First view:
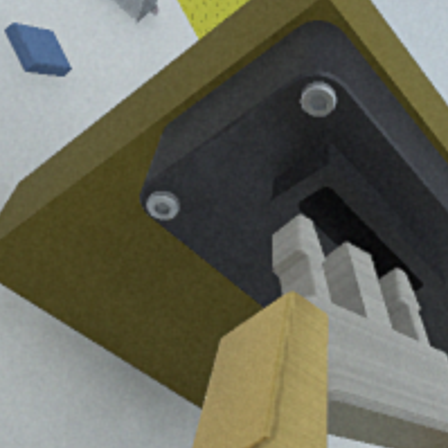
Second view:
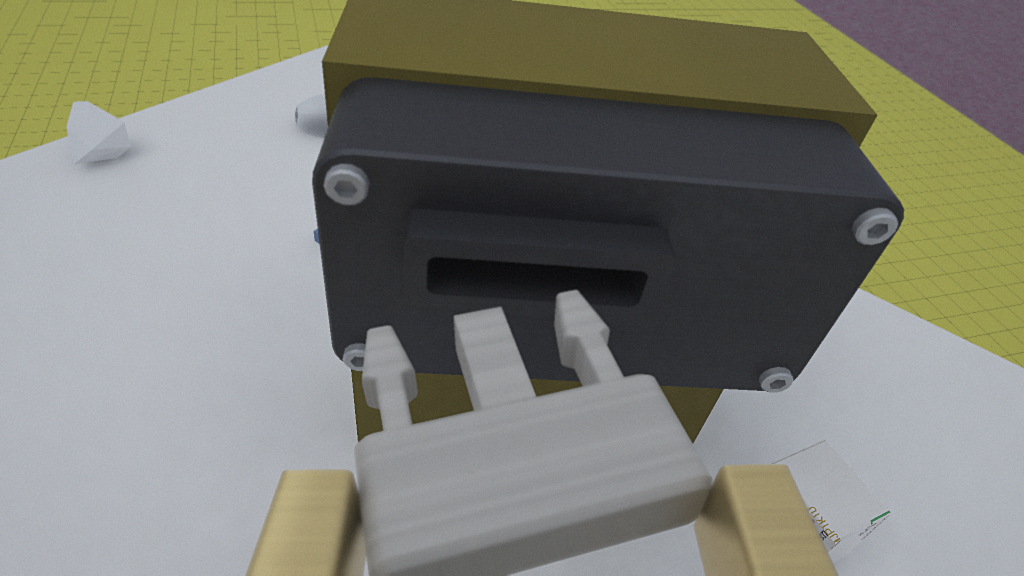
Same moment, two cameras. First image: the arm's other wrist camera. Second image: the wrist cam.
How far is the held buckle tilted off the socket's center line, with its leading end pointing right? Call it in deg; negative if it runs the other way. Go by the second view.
-14.7
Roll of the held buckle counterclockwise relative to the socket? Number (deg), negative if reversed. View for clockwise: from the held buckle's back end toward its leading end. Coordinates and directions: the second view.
5.5
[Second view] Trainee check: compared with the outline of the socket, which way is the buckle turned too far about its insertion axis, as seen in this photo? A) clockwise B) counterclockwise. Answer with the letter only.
B
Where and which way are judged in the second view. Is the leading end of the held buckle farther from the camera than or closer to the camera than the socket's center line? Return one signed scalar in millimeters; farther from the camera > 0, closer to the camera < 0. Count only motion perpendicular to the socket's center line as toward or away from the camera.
-2.7
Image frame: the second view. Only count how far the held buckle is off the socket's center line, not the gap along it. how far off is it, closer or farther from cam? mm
closer, 2.7 mm
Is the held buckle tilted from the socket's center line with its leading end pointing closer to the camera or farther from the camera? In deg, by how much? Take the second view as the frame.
farther, 1.2°
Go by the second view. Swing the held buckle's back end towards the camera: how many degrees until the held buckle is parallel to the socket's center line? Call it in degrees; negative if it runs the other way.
-1.2
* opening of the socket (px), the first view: (364, 247)
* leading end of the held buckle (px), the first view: (343, 256)
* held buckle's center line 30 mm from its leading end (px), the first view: (384, 410)
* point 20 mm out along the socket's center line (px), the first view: (369, 322)
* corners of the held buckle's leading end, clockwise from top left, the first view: (270, 236), (299, 214), (406, 273), (379, 291)
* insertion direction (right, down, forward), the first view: [-0.04, -0.64, 0.77]
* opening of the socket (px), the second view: (536, 282)
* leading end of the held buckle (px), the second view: (477, 326)
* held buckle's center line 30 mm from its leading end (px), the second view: (541, 514)
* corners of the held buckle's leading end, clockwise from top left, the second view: (366, 329), (579, 289), (575, 323), (373, 363)
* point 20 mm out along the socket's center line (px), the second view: (544, 383)
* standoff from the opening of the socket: 11.6 mm
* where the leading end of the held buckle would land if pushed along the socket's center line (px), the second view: (478, 271)
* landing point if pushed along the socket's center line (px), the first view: (342, 216)
